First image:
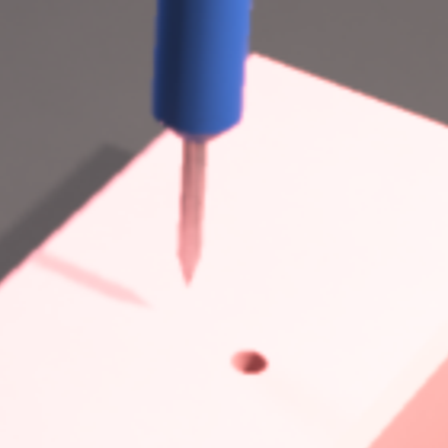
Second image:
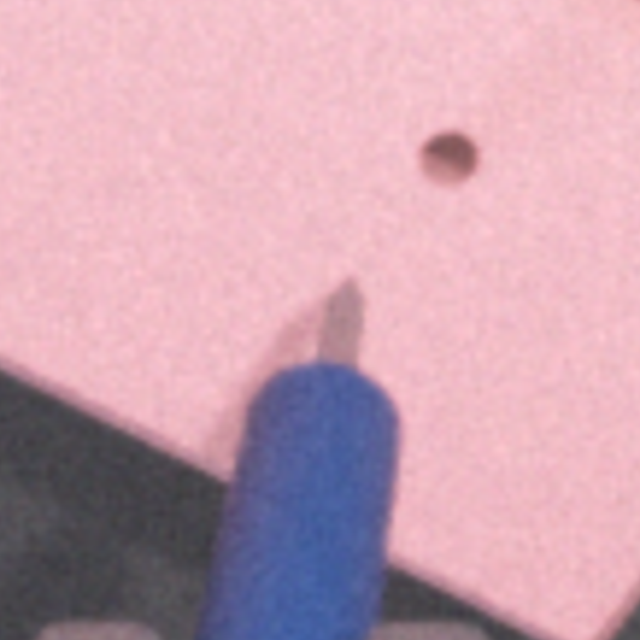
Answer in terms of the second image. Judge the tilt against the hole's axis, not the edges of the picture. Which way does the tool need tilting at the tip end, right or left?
Left

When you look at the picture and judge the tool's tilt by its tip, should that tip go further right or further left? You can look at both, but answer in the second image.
The tip should go further left.

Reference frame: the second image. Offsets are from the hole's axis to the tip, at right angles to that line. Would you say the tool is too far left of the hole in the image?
Yes

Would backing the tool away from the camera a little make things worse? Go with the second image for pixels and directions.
Yes

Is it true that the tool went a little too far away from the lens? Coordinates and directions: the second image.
Yes

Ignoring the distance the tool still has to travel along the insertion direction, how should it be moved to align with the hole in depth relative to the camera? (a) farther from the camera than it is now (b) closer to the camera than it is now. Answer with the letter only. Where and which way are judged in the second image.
b
